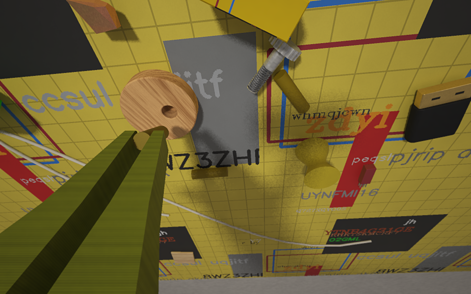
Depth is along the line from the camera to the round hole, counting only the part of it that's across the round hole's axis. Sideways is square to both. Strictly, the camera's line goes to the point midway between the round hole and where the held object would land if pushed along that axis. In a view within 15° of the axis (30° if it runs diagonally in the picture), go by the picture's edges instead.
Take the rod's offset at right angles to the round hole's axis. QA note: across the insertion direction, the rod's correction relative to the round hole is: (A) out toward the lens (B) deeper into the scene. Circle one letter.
A
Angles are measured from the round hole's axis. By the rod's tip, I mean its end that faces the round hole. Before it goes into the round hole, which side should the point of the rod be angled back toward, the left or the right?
It should be angled back toward the left.
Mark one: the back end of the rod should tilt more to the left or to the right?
right
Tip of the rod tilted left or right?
Right
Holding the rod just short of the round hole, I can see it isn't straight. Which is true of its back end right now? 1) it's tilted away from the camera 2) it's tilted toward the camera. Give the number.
2
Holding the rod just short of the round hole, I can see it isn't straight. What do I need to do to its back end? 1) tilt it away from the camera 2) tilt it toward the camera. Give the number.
1
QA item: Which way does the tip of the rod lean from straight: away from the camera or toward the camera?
The tip leans 30.4° away from the camera.
